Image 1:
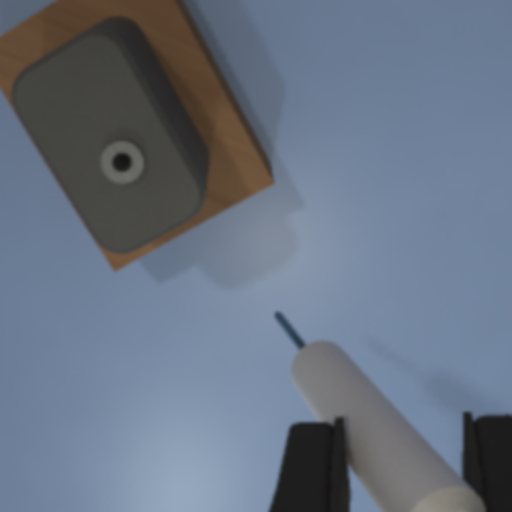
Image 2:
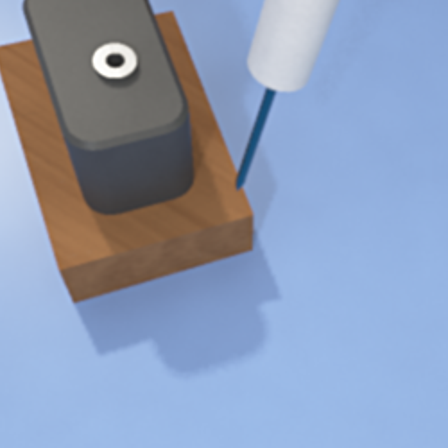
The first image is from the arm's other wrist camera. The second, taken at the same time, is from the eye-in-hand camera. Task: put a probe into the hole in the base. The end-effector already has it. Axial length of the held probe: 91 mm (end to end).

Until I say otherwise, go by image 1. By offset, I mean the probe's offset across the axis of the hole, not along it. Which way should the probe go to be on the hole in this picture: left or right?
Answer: left
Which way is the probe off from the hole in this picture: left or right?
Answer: right
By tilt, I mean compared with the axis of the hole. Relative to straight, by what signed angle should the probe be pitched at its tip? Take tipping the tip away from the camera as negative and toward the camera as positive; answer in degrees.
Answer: +9°
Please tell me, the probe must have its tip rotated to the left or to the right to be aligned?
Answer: To the right.
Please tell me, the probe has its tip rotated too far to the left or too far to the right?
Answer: Too far to the left.
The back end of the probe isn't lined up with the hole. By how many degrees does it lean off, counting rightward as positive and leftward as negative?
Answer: +9°
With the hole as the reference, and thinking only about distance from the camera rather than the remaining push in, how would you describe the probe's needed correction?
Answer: Closer to the camera
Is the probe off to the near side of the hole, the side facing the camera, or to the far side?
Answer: far
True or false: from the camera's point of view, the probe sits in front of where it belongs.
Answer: False
